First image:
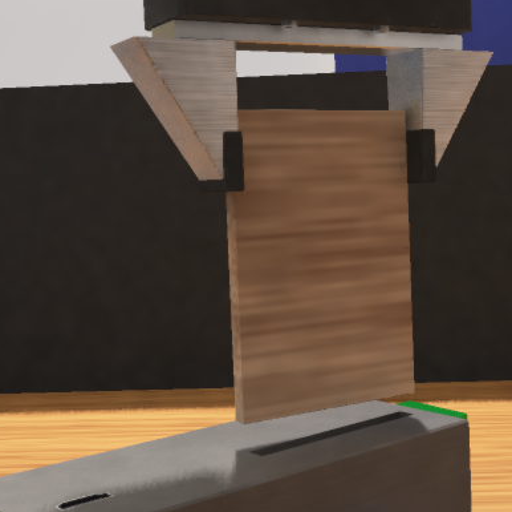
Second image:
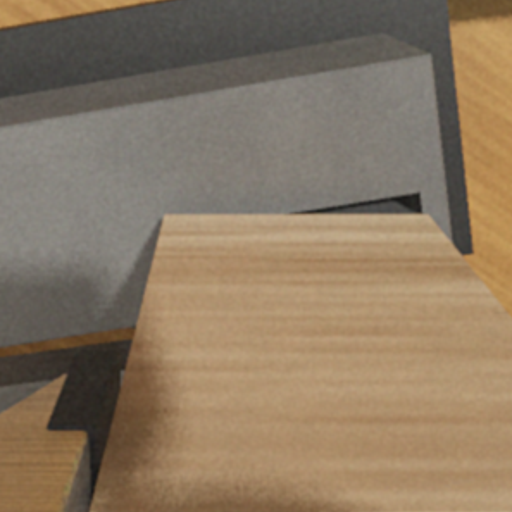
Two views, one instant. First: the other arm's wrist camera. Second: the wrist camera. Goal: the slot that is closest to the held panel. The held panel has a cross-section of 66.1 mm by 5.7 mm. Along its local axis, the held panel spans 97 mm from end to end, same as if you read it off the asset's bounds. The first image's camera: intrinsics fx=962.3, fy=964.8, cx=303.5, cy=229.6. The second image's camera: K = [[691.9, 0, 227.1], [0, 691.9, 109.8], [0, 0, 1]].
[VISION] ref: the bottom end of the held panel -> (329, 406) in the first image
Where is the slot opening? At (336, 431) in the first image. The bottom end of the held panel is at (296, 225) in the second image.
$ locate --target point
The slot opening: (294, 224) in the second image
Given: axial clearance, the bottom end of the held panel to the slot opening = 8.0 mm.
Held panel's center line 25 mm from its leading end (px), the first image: (326, 331)
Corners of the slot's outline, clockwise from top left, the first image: (248, 451), (400, 411), (414, 414), (262, 456)
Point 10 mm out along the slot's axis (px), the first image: (335, 401)
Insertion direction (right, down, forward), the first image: [0.04, 1.00, 0.05]
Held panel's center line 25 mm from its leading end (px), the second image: (307, 267)
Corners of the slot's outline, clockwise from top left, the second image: (167, 233), (420, 192), (423, 216), (172, 257)
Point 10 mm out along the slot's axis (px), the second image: (298, 239)
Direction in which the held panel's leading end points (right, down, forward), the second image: [0.00, -0.20, 0.98]
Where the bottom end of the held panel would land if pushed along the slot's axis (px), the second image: (293, 213)
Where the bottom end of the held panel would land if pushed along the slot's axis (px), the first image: (330, 430)
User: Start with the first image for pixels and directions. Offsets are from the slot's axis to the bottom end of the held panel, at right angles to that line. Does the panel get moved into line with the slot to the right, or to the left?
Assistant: right
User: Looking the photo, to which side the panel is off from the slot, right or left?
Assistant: Left
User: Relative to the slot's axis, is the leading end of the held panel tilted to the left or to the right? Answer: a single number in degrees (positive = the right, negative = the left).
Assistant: 0.0
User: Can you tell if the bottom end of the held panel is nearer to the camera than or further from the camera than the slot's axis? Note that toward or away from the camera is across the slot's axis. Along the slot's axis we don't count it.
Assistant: Further
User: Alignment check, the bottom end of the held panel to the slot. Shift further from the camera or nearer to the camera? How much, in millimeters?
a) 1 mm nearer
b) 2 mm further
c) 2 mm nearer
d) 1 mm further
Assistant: c
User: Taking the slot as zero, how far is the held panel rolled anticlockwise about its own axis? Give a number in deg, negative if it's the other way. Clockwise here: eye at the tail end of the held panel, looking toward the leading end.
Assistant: -9.8
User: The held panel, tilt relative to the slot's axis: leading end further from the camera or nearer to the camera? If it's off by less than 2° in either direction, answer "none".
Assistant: none
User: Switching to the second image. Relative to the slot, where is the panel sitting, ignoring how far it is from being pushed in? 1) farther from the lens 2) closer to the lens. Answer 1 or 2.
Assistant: 2
